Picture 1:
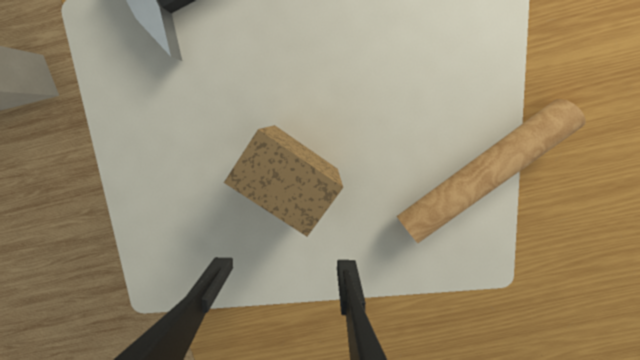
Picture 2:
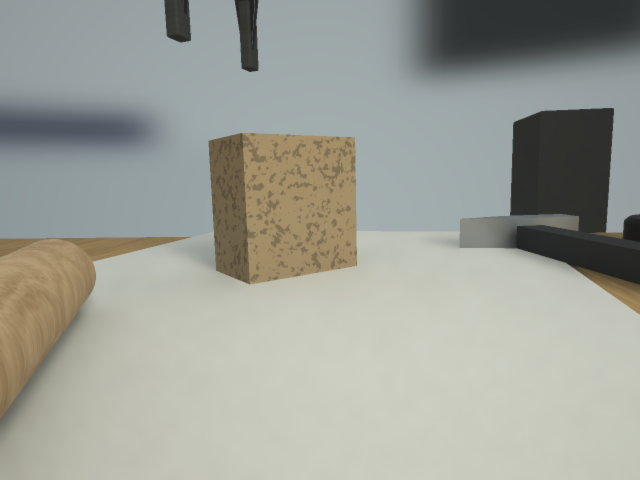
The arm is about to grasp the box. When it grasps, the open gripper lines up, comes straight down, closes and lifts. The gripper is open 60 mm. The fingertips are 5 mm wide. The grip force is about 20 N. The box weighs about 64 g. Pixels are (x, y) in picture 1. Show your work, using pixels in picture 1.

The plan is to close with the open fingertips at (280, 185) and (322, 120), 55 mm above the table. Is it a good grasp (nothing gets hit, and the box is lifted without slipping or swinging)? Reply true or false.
Way in: a finger hits the box at (272, 190).
Answer: false
